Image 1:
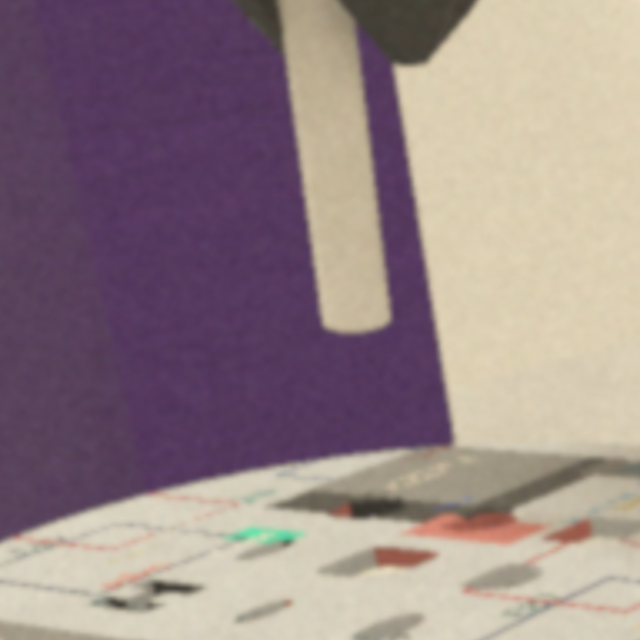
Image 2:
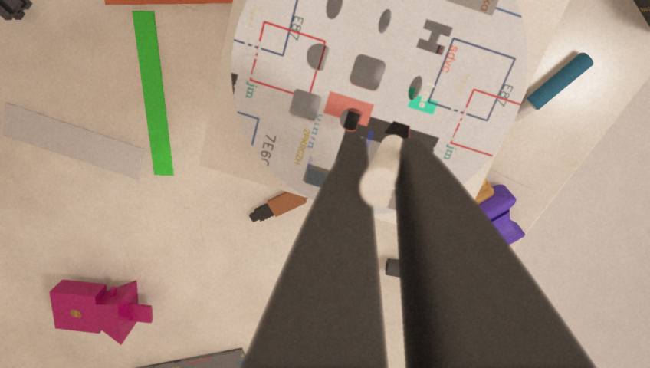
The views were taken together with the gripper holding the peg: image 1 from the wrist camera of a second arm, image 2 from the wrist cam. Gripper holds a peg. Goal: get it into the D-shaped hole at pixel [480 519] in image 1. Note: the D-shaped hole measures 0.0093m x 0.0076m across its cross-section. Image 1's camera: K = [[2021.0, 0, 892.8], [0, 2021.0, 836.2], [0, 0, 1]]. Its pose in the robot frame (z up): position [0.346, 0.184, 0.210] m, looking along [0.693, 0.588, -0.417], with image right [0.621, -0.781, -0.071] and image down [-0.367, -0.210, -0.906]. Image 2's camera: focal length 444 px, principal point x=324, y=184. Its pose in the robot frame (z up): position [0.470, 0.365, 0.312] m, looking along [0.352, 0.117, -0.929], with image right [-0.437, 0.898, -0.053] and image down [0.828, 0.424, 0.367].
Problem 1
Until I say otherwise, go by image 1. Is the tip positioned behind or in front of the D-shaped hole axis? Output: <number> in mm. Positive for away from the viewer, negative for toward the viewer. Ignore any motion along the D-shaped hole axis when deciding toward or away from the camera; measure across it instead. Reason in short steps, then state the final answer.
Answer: Image 1: tip at x=356, y=319, D-shaped hole at x=480, y=519
Image 2: tip at x=392, y=147, D-shaped hole at x=351, y=120
Let g be the gap along the axis, d the offset away from image 1's camera, and s the offset to the right in image 1
s ≈ -11.0 mm
In image 1 it looks 26.2 mm out along the axis: 0.97 g + 0.25 d + 0.01 s = 26.2
In image 2 it looks 9.2 mm out along the axis: 0.23 g + 0.88 d + 0.41 s = 9.2
Solving: g = 24.8 mm, d = 9.1 mm
Answer: 9.1

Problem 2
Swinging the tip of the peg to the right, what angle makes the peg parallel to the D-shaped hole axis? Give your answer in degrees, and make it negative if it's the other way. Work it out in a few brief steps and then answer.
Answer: Tip at x=356, y=319
30 mm back along its center line: x=323, y=70
If it were straight, that would be at x=310, y=62
The difference has a component of 12.8 px to the right
At about 8.77 px/mm, that's 12.8 / 8.77 = 1.5 mm
Its rear end leans asin(1.5 / 30) = 3° that way, so its tip points to the left
Answer: 3

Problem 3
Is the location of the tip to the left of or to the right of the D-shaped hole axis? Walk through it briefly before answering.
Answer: Tip at x=356, y=319, D-shaped hole at x=480, y=519
Gap along the axis ≈ 24.8 mm
Pushed straight in, it lands at x=391, y=513
Its miss has a component of 87.4 px to the left
Scale that way ≈ 7.96 px/mm
Offset = 87.4 / 7.96 = 11.0 mm
Answer: left

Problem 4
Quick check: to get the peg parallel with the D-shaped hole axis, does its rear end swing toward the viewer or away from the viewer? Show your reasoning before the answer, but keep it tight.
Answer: If it were straight, the peg would be seen about 81° from end-on
It's seen about 69° from end-on
Its rear end leans 81 - 69 = 12° toward the viewer, so its tip points away from the viewer
Answer: away
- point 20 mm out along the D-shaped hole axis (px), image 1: x=455, y=361
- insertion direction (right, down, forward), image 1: [0.07, 0.91, 0.42]
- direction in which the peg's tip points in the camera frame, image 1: [-0.03, 0.82, 0.58]
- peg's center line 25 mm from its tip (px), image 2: x=389, y=158
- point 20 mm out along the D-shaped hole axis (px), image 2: x=351, y=133
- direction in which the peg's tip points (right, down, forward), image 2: [0.19, -0.21, 0.96]
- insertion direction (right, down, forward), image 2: [0.05, -0.37, 0.93]
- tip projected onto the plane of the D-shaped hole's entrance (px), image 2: x=387, y=128
